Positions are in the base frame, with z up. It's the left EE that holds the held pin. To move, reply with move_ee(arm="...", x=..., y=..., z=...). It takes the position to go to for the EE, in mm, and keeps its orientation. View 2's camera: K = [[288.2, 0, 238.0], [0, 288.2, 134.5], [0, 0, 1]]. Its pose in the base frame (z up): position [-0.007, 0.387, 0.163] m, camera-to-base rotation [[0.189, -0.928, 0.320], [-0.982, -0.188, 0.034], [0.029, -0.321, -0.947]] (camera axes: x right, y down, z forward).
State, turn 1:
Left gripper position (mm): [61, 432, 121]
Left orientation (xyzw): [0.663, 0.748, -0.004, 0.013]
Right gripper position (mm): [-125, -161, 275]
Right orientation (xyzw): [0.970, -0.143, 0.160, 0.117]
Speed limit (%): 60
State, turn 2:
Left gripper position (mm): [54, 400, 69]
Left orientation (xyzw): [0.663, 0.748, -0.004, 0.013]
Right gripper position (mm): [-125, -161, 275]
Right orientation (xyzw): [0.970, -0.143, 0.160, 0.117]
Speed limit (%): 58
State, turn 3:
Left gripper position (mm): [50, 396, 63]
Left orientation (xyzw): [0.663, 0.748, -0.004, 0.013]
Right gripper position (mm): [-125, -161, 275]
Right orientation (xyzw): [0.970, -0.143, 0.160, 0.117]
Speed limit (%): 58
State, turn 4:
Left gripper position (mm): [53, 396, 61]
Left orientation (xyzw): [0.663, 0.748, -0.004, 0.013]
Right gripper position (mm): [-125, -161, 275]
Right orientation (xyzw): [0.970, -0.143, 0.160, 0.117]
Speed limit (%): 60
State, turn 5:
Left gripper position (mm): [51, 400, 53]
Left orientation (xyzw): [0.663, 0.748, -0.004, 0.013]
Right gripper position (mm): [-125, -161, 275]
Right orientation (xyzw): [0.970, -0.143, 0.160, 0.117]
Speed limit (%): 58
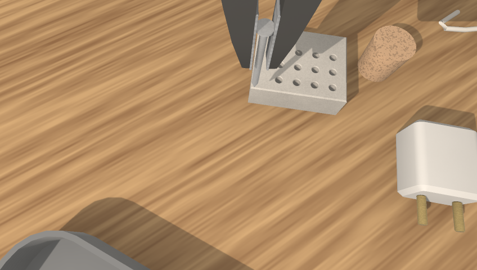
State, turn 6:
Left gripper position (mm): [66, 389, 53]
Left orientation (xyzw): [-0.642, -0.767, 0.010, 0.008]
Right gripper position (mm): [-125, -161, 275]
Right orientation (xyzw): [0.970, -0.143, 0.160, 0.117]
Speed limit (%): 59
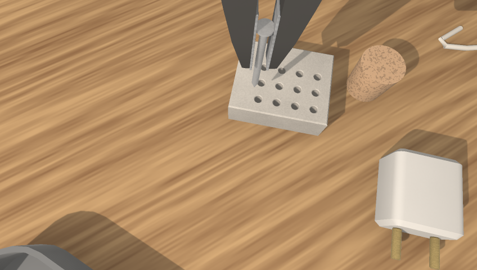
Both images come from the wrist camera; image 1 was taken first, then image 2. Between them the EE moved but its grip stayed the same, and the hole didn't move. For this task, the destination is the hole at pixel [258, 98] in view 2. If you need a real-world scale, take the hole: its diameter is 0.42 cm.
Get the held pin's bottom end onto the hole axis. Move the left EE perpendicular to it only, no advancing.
move_ee(arm="left", x=65, y=386, z=53)

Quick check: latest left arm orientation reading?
[-0.642, -0.767, 0.010, 0.008]

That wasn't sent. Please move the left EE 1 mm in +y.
move_ee(arm="left", x=66, y=390, z=53)
